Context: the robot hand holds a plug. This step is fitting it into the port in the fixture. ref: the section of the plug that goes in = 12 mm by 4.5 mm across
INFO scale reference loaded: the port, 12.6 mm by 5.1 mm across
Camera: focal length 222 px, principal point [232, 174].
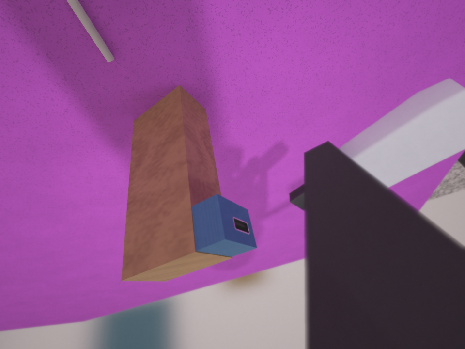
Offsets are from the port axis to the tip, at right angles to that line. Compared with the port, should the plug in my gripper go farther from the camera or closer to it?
It should go farther from the camera.
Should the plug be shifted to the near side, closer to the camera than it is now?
No
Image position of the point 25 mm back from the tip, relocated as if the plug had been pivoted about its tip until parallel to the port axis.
[368, 177]
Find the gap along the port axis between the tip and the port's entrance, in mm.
30.4 mm
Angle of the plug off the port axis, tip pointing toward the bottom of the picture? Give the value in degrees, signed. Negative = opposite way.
7.9
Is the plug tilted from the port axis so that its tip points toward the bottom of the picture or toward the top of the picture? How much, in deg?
down, 7.9°
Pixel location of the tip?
[300, 204]
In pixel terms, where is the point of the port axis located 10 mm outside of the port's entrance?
[260, 218]
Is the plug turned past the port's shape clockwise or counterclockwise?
clockwise
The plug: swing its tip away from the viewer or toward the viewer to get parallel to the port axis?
toward
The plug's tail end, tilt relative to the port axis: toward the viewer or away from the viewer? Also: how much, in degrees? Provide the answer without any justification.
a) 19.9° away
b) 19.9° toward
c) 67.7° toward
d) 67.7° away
b
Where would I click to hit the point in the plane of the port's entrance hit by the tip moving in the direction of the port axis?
[235, 231]
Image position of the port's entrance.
[241, 225]
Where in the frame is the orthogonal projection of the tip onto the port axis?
[302, 201]
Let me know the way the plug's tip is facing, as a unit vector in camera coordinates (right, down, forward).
[-0.57, 0.54, 0.62]
